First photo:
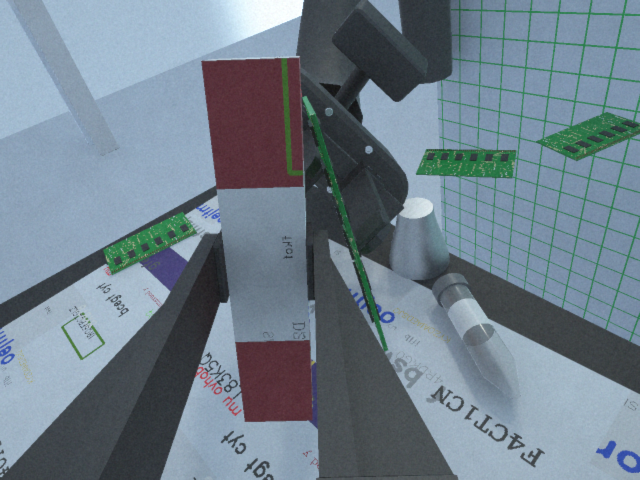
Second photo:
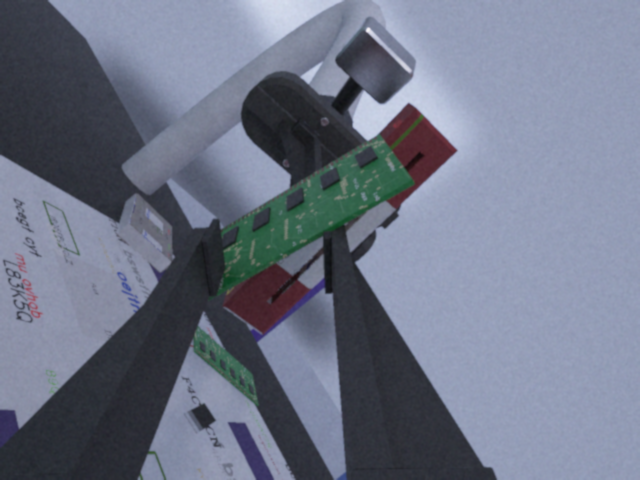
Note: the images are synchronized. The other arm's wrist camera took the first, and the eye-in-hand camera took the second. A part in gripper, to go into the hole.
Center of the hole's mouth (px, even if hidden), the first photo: [264, 240]
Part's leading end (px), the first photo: [354, 247]
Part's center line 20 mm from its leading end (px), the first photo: [345, 224]
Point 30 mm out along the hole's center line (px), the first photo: [271, 208]
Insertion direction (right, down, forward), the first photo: [0.00, 0.40, -0.92]
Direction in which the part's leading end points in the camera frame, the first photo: [0.06, 0.39, -0.92]
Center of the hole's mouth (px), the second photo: [339, 234]
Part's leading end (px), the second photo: [279, 196]
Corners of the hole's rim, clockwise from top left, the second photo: [268, 299], [417, 154], [421, 158], [272, 302]
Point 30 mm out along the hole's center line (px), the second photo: [344, 270]
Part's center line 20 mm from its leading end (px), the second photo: [278, 217]
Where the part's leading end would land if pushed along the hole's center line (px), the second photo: [279, 195]
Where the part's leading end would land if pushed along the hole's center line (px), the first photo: [354, 248]
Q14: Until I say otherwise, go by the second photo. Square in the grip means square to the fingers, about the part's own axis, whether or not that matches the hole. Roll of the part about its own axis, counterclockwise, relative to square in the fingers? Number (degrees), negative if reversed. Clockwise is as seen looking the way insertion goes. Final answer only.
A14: 30
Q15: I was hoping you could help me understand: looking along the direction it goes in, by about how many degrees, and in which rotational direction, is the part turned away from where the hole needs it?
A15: 16° clockwise
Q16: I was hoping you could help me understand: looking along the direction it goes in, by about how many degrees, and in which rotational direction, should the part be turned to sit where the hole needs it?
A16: 16° counterclockwise
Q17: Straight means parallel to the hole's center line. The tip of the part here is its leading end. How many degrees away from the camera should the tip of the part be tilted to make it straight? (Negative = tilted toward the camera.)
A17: 2°
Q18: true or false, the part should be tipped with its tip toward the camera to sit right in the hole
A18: false
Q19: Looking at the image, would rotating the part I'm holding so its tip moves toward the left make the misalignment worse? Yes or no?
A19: Yes
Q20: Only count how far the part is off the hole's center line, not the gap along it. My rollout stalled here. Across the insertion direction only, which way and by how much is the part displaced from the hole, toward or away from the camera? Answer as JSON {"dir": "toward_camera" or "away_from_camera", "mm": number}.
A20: {"dir": "toward_camera", "mm": 16.3}
